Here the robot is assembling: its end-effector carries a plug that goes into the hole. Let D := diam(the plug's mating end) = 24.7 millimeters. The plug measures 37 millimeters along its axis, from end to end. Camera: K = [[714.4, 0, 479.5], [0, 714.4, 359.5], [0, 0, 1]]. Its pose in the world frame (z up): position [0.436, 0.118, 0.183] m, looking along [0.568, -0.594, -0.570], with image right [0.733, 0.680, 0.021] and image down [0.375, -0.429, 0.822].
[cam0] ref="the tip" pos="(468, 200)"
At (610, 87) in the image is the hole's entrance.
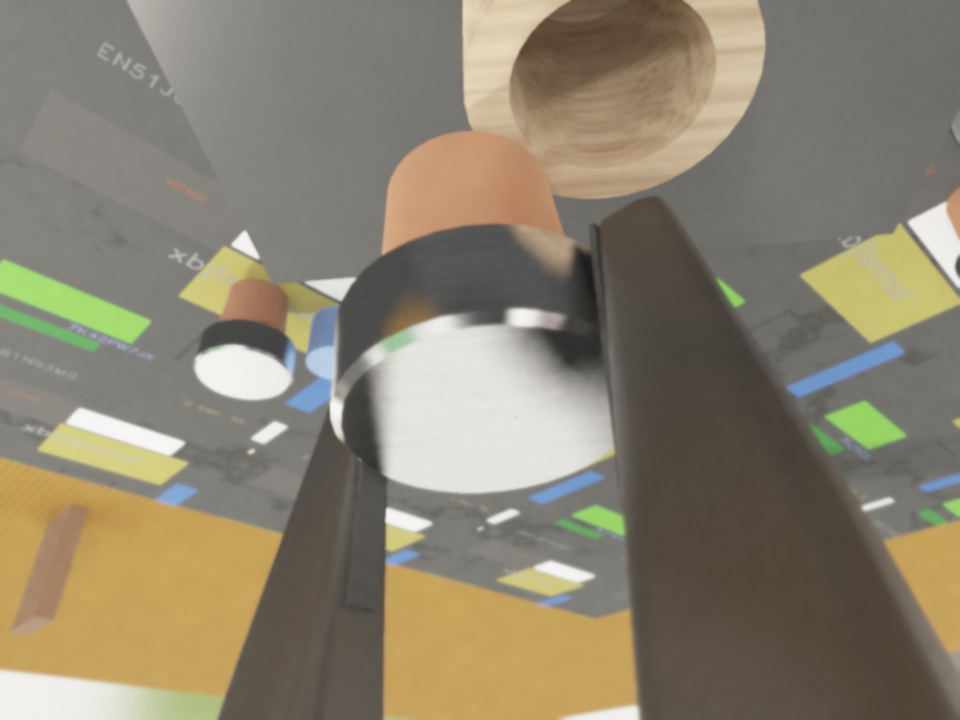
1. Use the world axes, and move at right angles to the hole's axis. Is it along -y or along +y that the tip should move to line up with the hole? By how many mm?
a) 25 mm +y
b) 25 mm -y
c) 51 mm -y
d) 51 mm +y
a
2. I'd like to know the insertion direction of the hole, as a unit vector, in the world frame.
[0.00, 0.00, -1.00]
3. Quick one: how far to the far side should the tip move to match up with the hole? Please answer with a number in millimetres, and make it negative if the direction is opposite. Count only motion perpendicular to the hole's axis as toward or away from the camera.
-14
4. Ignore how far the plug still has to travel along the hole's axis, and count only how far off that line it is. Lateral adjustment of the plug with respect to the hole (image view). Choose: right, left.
Right
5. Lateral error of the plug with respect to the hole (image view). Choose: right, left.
Left
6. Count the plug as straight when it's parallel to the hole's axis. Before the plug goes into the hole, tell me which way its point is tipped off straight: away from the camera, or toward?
Away
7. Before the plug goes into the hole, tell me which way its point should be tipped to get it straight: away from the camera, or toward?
Toward
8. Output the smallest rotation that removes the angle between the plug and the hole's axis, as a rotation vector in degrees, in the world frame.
[4, 0, 0]
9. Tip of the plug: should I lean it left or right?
Right.
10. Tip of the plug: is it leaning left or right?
Left.
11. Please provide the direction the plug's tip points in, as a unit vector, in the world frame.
[-0.01, -0.08, -1.00]
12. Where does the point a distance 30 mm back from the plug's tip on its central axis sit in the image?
(486, 370)
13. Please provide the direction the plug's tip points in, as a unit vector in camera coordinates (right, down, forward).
[-0.08, -0.79, 0.61]
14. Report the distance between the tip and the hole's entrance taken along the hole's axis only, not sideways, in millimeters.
1 mm
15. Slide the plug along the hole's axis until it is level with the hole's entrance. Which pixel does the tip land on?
(468, 195)
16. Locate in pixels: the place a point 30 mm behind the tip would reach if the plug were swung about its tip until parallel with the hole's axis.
(471, 378)
